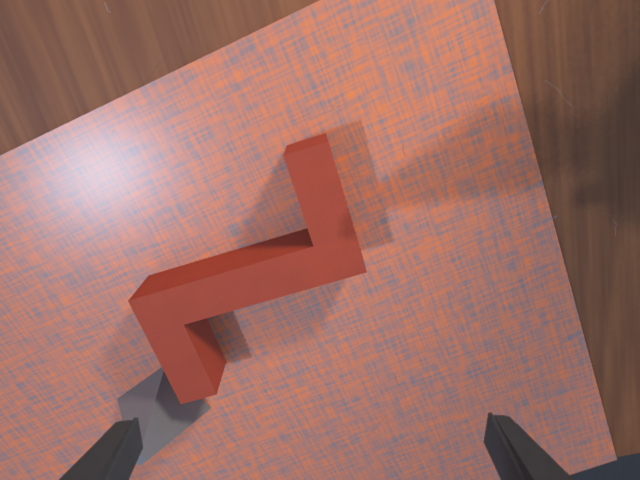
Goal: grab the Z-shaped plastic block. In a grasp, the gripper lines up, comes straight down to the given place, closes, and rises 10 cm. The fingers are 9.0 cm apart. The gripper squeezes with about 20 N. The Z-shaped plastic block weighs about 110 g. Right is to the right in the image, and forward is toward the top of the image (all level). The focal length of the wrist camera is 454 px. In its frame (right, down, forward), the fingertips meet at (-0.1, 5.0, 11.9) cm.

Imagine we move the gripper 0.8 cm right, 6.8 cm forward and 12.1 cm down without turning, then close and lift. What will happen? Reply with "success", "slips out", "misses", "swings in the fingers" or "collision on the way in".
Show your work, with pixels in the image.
Open fingertips: (231, 118) and (426, 117)
Their height above the table: 1.4 cm
Way in: clear.
Between the pads: nothing. They close 0.4 cm to the side of it.
Answer: misses

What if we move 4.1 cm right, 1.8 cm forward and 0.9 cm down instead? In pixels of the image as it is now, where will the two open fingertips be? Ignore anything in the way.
(300, 351) and (633, 347)

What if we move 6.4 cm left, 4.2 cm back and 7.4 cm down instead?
(67, 383) and (271, 381)

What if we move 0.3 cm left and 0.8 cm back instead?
(133, 456) and (470, 451)
